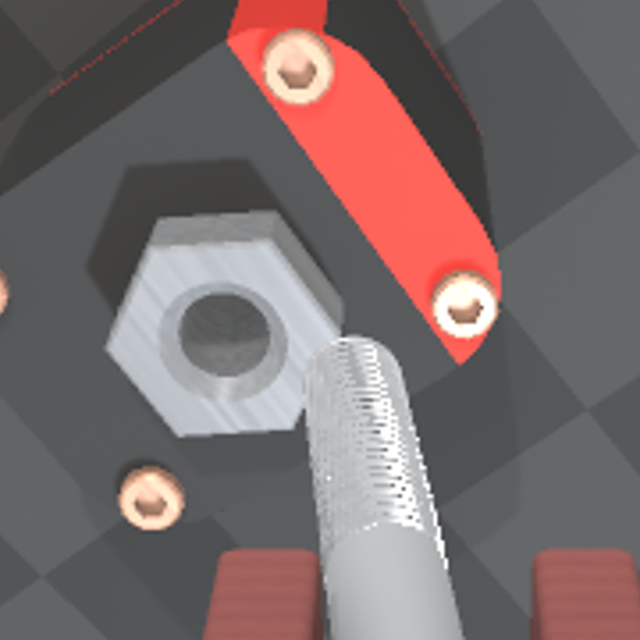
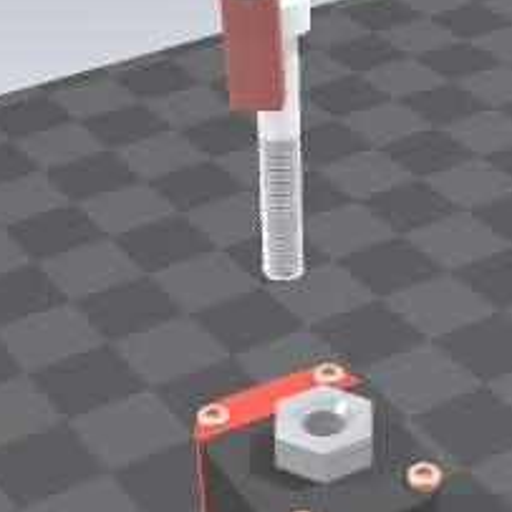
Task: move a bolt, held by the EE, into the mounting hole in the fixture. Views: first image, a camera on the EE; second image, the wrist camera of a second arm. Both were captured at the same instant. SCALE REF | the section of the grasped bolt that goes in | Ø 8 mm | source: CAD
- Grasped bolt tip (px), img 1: (351, 380)
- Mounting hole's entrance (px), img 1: (222, 343)
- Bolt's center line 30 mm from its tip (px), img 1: (387, 582)
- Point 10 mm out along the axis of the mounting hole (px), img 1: (213, 389)
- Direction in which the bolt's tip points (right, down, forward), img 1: [-0.11, -0.51, 0.85]
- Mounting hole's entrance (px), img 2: (323, 417)
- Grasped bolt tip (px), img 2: (283, 271)
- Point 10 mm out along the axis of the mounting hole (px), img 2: (322, 376)
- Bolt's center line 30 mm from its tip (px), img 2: (278, 127)
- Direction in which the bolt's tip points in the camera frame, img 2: [0.00, 0.85, 0.52]
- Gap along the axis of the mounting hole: 26 mm
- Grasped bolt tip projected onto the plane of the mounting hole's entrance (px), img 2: (288, 377)
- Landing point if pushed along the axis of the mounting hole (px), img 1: (358, 258)
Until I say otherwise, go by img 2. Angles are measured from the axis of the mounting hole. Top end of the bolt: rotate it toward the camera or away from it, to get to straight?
Toward
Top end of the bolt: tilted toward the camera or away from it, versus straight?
Away
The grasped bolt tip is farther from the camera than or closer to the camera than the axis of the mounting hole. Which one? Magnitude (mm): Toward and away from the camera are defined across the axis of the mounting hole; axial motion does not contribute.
Farther, 13 mm
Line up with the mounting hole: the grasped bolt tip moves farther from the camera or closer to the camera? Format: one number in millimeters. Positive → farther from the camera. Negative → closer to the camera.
-13
